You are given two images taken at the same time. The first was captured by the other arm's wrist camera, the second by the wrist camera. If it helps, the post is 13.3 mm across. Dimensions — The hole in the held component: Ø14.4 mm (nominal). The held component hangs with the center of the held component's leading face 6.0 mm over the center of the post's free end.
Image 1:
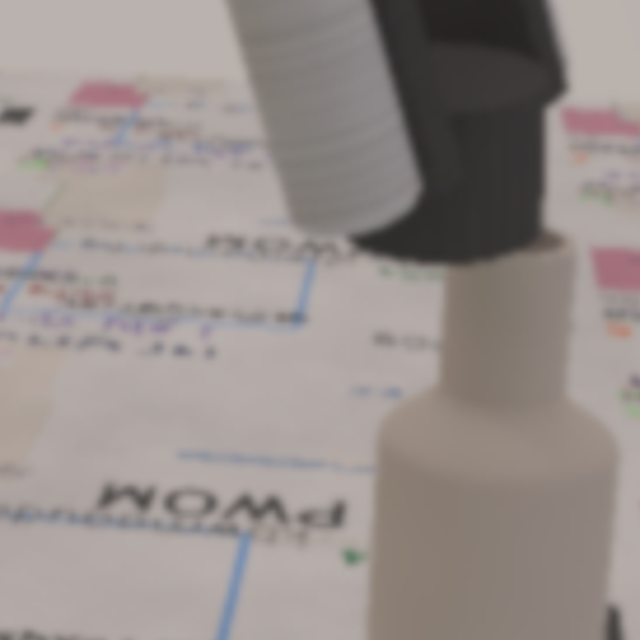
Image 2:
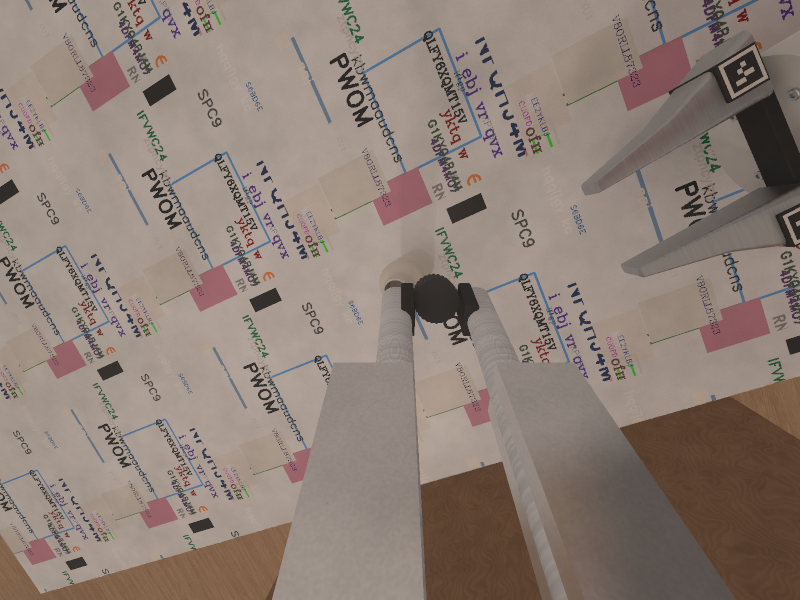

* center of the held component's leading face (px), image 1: (440, 223)
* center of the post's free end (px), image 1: (512, 238)
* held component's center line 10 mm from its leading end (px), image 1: (440, 123)
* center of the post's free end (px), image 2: (395, 291)
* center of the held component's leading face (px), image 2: (433, 294)
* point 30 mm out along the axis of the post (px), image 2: (383, 305)
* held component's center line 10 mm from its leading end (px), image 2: (435, 299)
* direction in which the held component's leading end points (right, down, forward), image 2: [0.00, -0.21, 0.98]
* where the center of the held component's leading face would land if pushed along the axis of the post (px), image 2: (434, 292)
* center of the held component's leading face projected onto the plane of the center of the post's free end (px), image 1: (436, 284)
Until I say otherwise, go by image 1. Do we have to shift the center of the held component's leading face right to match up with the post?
yes
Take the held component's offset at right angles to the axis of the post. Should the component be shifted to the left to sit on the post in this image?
No
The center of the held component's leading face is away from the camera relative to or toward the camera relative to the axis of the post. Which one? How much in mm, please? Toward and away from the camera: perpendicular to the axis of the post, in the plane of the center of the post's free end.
toward, 17.1 mm
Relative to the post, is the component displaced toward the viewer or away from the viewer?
Toward the viewer
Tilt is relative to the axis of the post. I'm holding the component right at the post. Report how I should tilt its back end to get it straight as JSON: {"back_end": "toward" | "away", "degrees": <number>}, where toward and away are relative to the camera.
{"back_end": "away", "degrees": 8}
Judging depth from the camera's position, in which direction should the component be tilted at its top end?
Away from the camera's position
